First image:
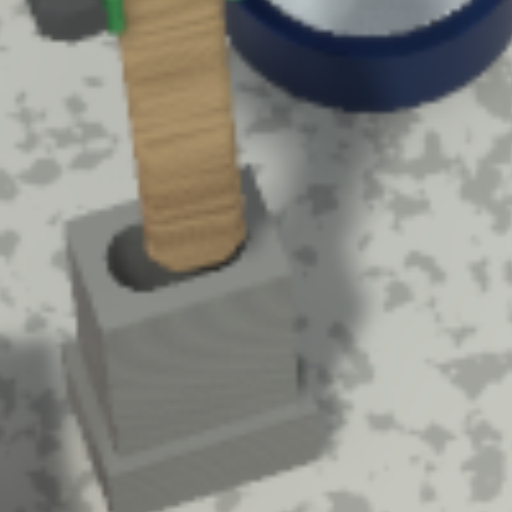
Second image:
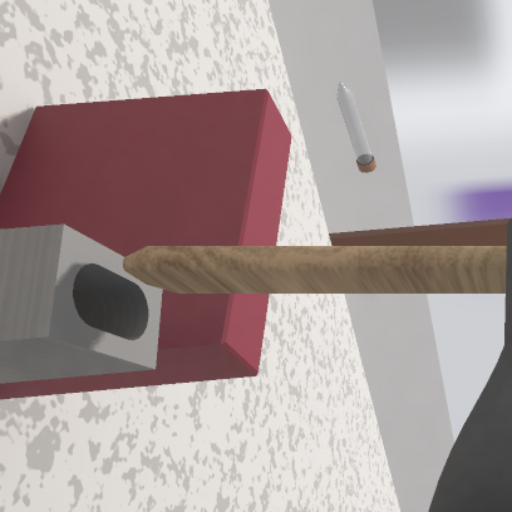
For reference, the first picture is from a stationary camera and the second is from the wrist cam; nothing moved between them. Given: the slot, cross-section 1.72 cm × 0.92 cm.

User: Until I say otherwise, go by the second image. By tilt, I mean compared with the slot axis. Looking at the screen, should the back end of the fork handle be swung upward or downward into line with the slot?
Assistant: upward
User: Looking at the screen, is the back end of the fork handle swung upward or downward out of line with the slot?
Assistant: downward
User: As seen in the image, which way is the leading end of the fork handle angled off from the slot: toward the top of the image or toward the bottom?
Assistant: top
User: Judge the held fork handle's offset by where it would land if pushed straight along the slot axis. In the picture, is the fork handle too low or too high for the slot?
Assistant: It's too high in the picture.
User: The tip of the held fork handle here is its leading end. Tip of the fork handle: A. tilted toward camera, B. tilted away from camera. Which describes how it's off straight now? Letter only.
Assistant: B
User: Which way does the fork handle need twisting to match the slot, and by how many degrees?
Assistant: Counterclockwise, 4°
